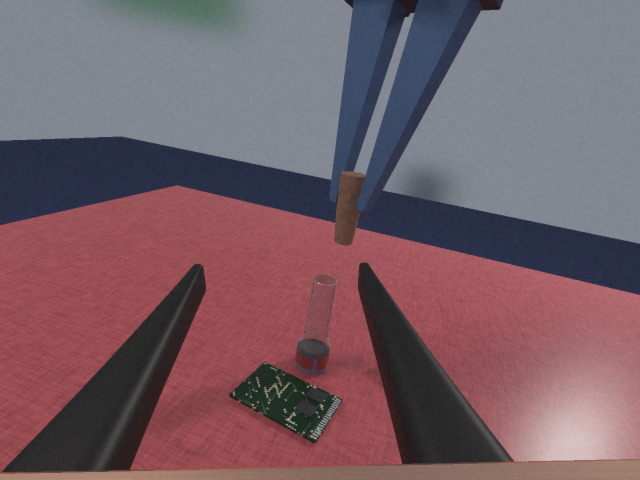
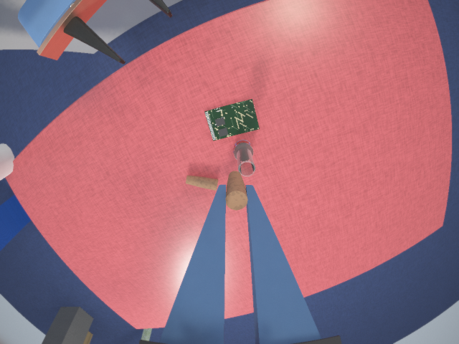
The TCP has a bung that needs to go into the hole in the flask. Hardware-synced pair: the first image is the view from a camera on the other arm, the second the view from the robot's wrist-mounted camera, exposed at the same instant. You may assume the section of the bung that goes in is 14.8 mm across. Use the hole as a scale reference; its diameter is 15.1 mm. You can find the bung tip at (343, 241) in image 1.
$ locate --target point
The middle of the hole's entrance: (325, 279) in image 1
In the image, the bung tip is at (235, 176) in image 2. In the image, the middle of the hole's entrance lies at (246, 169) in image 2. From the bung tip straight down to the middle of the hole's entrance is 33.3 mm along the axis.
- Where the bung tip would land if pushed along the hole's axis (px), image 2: (234, 163)
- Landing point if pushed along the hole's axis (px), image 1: (334, 289)
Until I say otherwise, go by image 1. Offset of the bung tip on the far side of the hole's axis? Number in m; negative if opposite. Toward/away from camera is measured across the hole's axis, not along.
-0.013
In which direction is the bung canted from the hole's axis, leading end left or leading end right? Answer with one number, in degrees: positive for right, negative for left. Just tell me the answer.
1
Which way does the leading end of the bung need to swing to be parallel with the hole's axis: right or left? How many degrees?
Left, 1°
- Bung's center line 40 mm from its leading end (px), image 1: (353, 178)
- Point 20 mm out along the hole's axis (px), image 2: (248, 177)
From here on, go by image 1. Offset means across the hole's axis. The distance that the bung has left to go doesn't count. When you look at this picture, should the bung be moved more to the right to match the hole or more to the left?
left
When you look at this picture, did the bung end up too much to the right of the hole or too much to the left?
right
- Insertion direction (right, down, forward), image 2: [-0.01, -0.40, 0.92]
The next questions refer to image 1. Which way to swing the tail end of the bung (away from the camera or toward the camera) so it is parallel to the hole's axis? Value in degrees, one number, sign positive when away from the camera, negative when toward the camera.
1
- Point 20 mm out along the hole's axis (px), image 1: (329, 252)
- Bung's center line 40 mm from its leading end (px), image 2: (236, 198)
